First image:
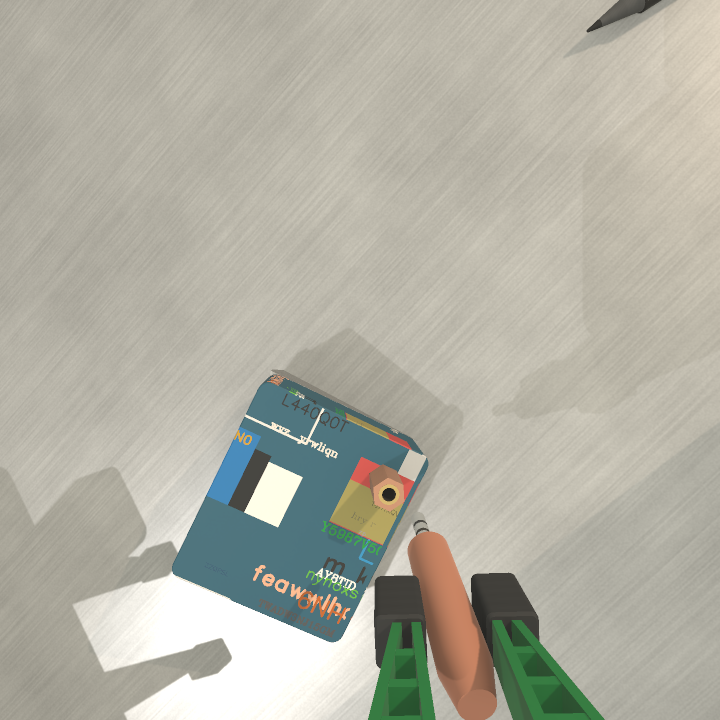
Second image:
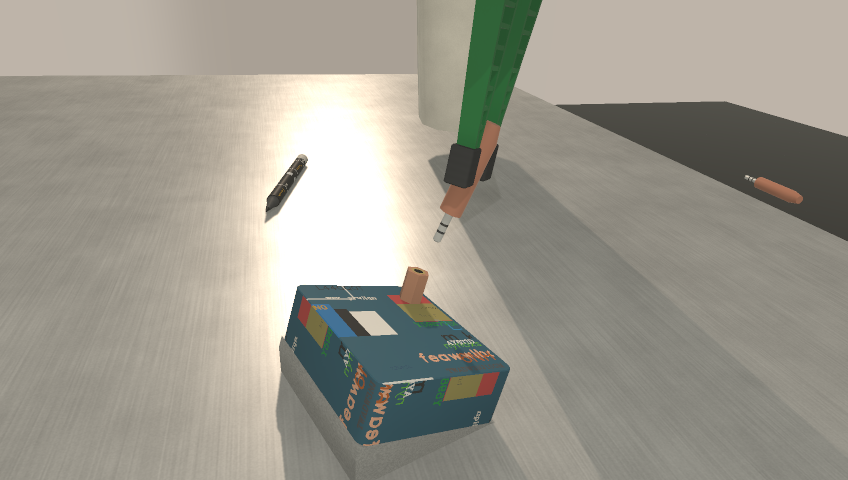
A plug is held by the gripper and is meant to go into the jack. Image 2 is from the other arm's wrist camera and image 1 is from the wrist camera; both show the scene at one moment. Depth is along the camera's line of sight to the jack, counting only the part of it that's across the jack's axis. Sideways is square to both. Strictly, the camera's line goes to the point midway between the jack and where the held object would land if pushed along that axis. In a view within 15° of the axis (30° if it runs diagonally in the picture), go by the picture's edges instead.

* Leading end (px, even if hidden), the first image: x=417, y=516
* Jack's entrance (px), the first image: x=388, y=494
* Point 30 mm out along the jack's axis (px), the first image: x=406, y=541
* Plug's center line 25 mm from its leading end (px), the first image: x=438, y=581
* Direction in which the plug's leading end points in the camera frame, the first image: [-0.06, -0.24, 0.97]
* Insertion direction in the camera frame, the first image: [-0.07, -0.08, 0.99]
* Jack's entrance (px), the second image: x=418, y=271
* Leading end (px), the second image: x=436, y=240
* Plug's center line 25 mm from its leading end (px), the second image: x=461, y=188
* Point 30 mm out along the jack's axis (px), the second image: x=439, y=203
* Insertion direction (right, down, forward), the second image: [-0.28, 0.92, 0.27]
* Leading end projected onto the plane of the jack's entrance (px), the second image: x=427, y=270
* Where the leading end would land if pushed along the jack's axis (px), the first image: x=408, y=498
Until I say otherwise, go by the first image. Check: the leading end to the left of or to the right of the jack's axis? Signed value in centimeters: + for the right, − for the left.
0.5
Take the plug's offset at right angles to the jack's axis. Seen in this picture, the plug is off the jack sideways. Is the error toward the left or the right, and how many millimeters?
Toward the right, 5 mm
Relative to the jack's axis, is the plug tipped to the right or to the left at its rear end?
Left
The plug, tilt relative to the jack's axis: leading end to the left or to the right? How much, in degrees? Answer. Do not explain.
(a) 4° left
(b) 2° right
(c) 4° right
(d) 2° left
c
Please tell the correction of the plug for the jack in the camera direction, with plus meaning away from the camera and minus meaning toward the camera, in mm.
-3 mm
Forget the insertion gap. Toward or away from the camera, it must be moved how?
Toward the camera
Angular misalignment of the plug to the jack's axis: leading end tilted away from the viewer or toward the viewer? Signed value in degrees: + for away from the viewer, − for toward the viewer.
-8
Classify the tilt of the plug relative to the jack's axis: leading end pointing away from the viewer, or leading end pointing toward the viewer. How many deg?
8° toward
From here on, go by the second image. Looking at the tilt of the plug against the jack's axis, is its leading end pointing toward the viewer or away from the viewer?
Away
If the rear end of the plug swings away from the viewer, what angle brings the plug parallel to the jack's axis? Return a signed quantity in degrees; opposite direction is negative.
4
